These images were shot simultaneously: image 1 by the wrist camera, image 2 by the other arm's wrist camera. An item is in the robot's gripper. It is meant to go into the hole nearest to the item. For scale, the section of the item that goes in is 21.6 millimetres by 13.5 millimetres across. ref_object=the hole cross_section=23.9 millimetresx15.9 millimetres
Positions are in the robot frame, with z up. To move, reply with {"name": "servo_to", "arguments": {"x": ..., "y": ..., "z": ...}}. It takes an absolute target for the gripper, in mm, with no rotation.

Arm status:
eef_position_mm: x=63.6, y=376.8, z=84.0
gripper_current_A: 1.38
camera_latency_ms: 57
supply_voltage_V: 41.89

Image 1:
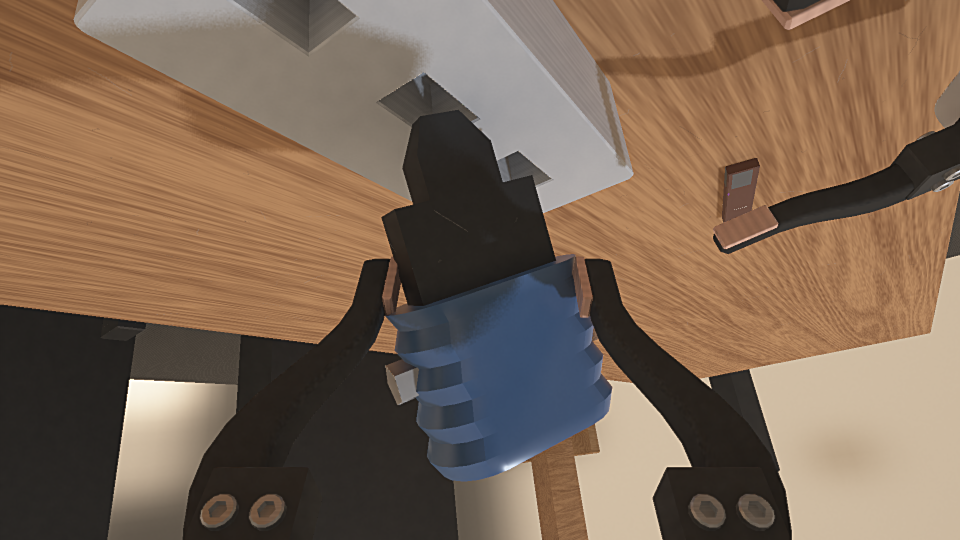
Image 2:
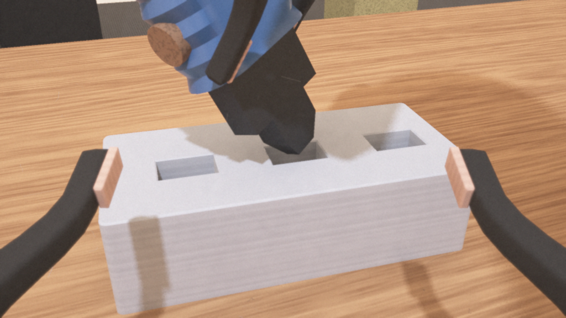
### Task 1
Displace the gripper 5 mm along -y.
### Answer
{"name": "servo_to", "arguments": {"x": 63.6, "y": 371.8, "z": 84.0}}
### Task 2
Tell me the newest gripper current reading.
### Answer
1.38 A
